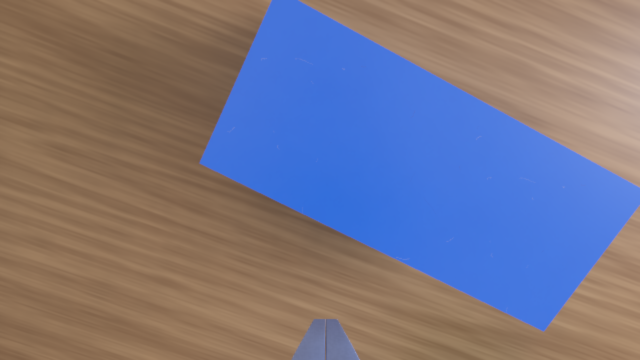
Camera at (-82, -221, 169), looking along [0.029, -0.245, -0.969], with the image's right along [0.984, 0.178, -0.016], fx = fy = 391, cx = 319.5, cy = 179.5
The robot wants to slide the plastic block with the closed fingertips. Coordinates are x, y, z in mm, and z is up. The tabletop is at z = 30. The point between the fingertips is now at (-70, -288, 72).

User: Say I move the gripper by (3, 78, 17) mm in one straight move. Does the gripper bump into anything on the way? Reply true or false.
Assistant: true

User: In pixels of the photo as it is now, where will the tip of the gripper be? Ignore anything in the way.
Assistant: (415, 37)

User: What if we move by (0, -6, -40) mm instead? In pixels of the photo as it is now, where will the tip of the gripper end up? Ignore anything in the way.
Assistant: (323, 276)

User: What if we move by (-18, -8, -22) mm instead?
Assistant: (270, 299)
